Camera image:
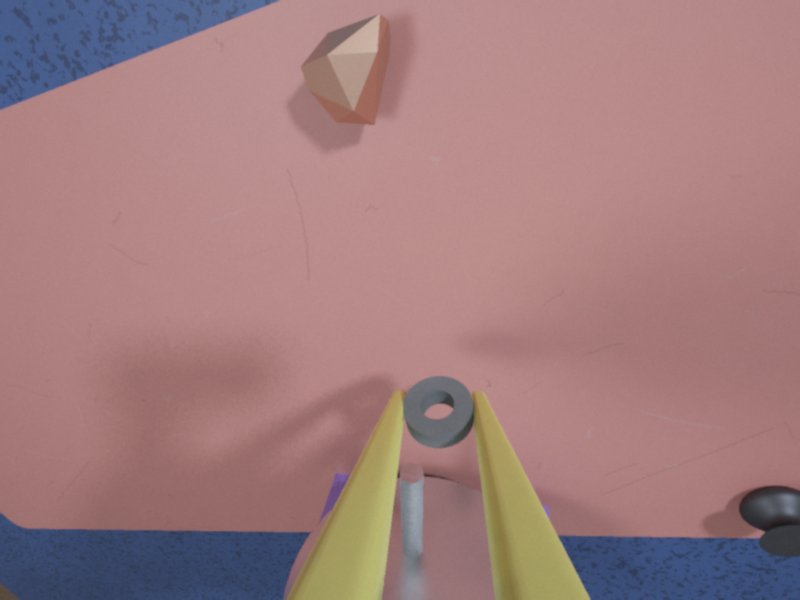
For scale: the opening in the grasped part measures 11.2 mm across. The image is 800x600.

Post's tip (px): (411, 473)
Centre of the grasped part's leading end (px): (439, 417)
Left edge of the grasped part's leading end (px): (406, 419)
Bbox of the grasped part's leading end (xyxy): [406, 389, 474, 448]
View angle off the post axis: 36 degrees
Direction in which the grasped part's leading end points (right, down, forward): [0.17, 0.72, 0.68]
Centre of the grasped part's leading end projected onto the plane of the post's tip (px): (437, 481)
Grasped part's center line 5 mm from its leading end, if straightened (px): (440, 407)
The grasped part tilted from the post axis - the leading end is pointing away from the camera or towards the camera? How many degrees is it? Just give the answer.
9 degrees away
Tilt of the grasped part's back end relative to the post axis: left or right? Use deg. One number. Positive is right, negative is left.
-8
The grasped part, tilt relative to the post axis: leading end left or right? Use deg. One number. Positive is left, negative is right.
-8
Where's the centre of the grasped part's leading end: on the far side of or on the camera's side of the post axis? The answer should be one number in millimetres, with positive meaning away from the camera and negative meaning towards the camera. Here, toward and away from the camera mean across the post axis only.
-3.5
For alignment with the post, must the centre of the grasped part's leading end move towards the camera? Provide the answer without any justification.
No
